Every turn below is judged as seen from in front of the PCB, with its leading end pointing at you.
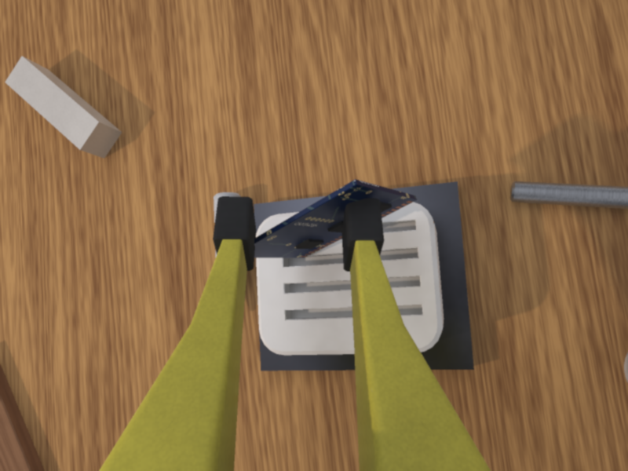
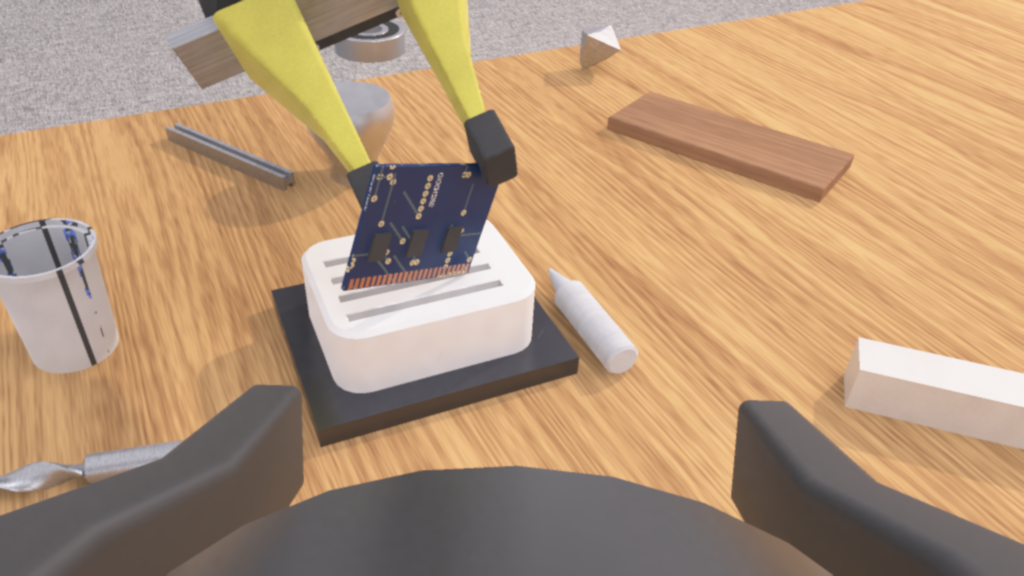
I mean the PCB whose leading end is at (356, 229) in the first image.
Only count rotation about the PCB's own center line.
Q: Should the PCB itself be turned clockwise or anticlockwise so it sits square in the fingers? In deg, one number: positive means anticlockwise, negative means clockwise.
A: +23

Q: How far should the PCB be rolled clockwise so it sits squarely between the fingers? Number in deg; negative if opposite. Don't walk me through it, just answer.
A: -23
